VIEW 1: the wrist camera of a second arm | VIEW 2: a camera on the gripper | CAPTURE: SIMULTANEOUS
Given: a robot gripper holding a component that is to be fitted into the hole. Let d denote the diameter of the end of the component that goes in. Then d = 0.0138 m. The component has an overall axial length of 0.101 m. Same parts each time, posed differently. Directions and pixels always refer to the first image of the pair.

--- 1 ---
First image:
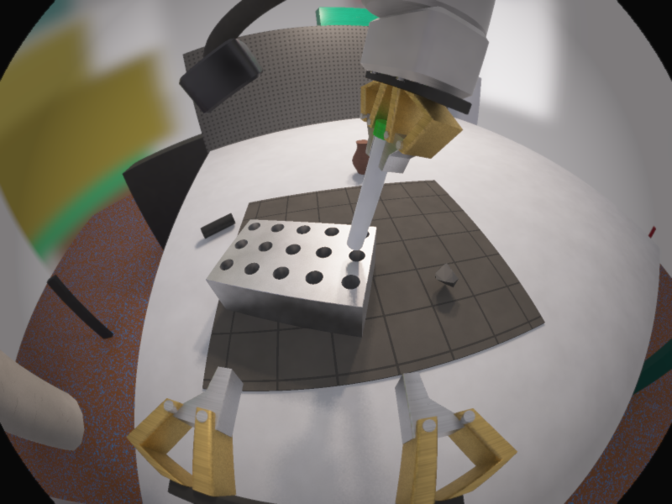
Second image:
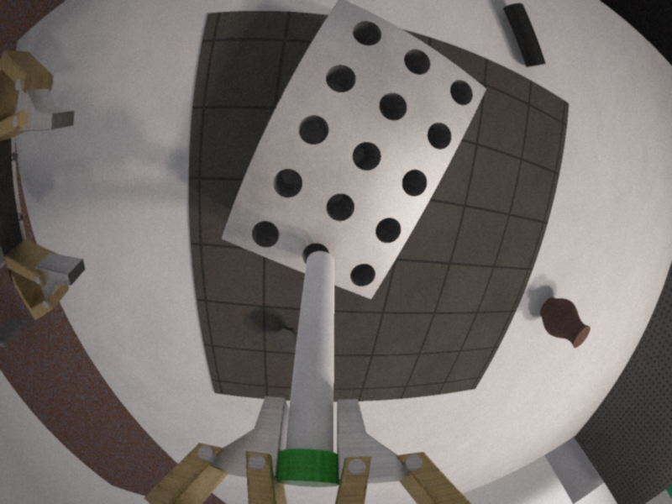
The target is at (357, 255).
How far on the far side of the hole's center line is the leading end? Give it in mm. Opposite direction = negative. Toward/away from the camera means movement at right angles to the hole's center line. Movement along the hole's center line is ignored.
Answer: +1.6
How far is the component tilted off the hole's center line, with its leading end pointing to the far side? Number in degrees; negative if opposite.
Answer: +2
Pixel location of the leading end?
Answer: (354, 245)
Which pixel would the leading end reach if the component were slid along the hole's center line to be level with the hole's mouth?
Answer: (354, 254)

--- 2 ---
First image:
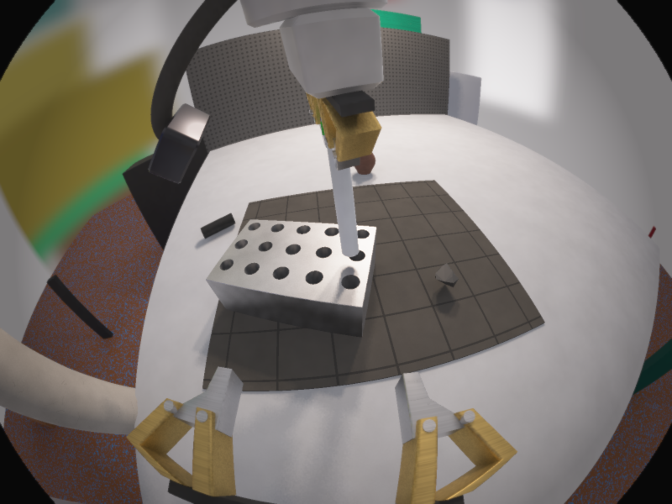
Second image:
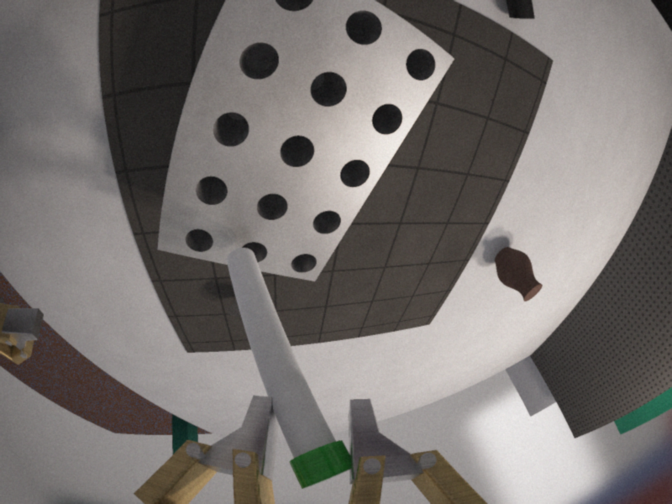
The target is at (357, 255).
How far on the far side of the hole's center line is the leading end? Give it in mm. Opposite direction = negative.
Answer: -7.0
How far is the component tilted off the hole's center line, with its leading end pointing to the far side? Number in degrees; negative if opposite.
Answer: -12
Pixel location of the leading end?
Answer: (350, 252)
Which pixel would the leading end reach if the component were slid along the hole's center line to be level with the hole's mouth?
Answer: (351, 261)

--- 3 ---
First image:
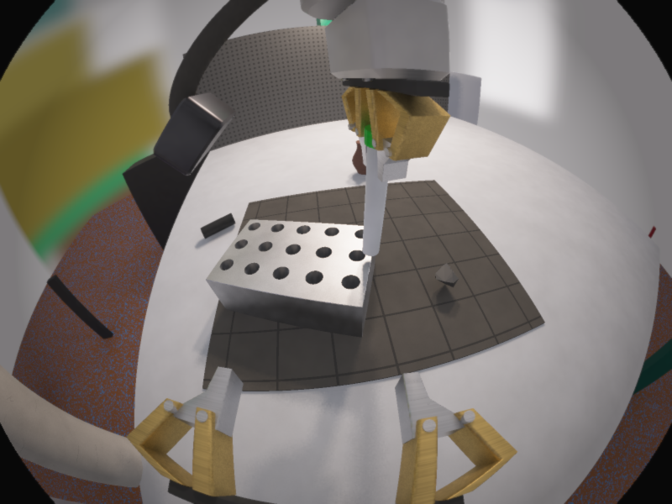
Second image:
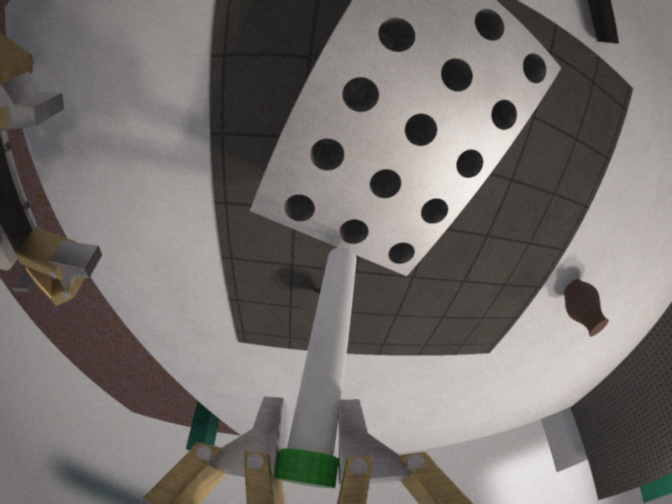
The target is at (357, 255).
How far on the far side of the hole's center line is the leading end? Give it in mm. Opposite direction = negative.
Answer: -2.2
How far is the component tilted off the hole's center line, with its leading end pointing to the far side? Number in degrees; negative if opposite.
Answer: +6
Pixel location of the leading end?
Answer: (370, 250)
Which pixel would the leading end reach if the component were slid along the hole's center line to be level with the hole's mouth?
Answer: (370, 257)

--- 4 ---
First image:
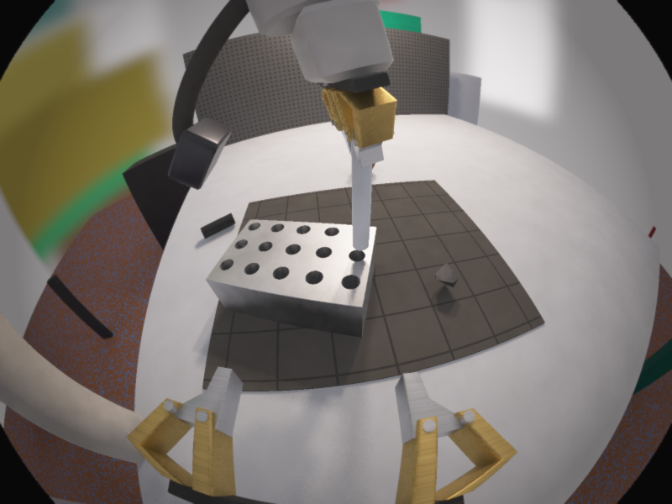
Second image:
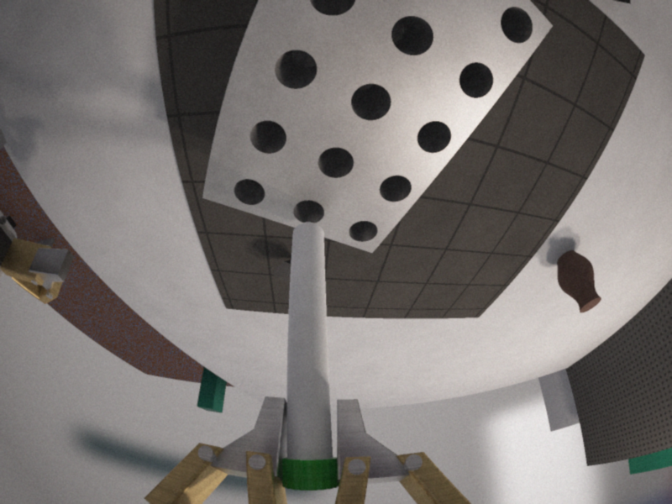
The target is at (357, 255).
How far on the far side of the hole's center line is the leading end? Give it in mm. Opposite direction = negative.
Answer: +1.1
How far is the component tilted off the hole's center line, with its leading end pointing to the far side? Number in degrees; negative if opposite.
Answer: -3
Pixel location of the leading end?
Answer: (360, 246)
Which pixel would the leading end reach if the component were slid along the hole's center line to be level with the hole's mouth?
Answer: (360, 254)
